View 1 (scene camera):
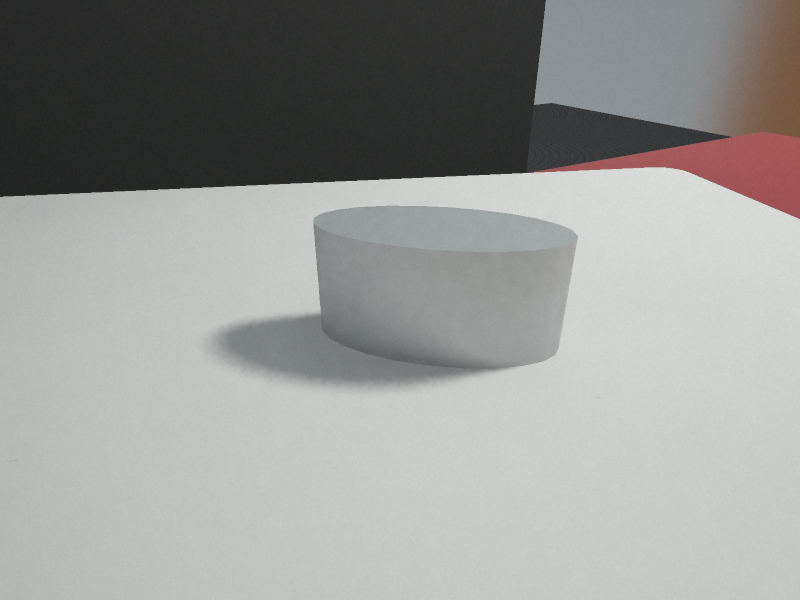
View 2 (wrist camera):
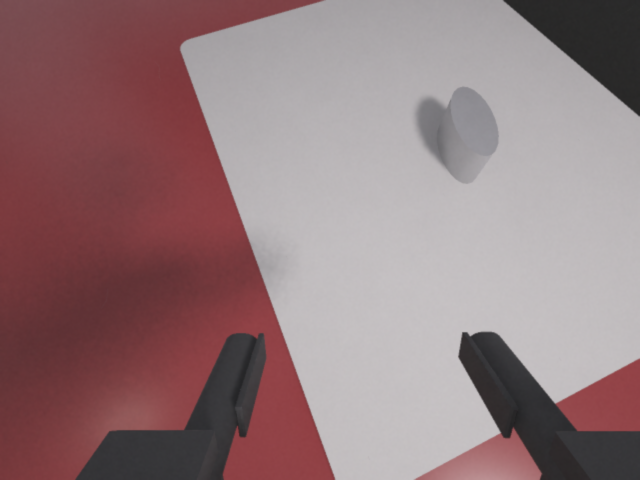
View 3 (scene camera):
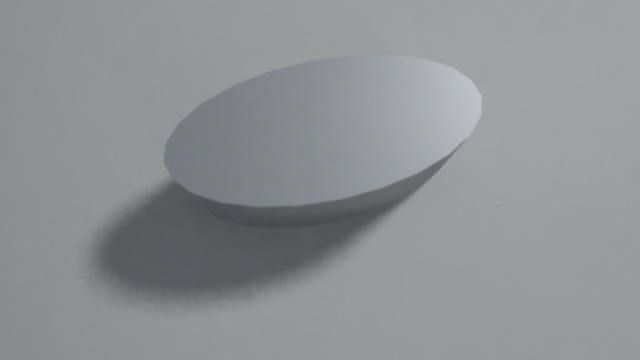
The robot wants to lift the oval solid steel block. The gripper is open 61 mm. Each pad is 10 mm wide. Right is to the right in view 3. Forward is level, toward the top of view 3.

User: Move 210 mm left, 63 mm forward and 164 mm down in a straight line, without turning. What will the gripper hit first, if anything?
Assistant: The oval solid steel block
